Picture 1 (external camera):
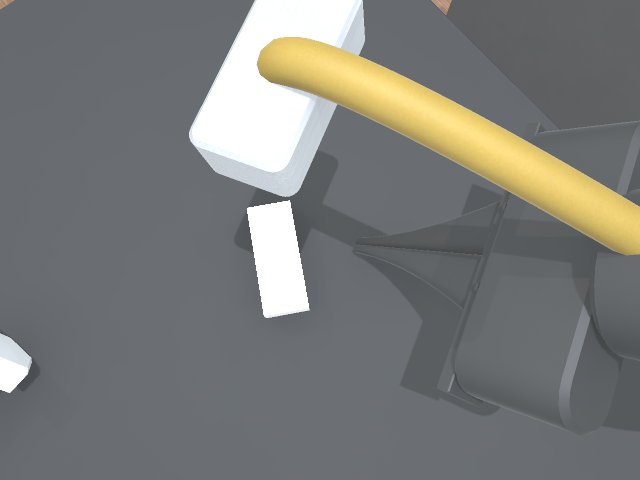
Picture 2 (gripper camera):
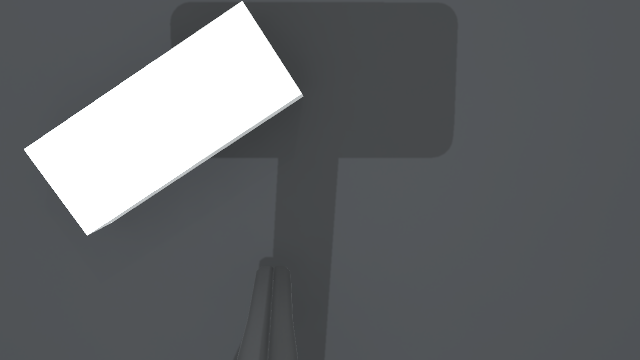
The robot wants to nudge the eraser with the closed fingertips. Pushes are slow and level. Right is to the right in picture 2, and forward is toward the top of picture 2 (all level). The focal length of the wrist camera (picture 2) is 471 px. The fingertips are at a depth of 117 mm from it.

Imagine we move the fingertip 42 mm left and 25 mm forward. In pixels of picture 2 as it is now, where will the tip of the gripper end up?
(95, 169)

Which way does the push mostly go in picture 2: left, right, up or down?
left

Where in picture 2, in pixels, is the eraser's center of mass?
(171, 121)

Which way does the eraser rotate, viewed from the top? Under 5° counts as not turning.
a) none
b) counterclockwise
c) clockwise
c
